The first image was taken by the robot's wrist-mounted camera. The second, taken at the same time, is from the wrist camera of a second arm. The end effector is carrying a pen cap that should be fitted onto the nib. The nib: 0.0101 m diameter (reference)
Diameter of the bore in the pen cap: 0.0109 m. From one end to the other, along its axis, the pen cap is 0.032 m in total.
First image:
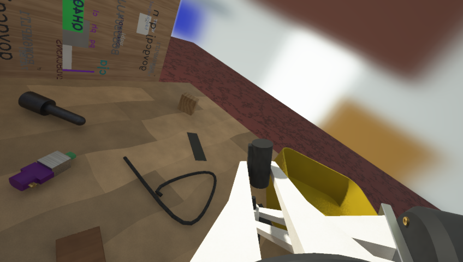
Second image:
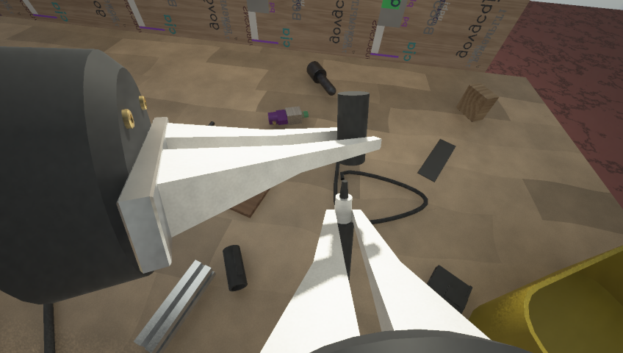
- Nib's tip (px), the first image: (253, 197)
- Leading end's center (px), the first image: (259, 182)
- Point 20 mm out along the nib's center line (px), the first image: (254, 174)
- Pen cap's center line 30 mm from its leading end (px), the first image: (262, 146)
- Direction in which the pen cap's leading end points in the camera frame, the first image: [-0.01, 0.92, 0.39]
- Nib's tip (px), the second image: (344, 181)
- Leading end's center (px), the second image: (350, 160)
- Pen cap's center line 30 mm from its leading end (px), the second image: (353, 98)
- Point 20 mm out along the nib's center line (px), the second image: (347, 145)
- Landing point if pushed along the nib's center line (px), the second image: (349, 183)
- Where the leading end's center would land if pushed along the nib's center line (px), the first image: (258, 197)

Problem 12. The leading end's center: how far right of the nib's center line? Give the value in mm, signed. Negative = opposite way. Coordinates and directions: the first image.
3.6

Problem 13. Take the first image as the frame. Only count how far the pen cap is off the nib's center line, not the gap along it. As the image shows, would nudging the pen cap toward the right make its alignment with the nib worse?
Yes

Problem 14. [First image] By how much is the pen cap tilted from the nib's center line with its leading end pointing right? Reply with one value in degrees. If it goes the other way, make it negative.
-1.0

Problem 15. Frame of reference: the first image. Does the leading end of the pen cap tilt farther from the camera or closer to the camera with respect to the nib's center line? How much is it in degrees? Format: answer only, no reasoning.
Farther, 2.1 degrees

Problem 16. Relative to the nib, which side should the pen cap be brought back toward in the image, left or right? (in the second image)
Left

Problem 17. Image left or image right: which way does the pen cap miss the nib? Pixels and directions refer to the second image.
Image right
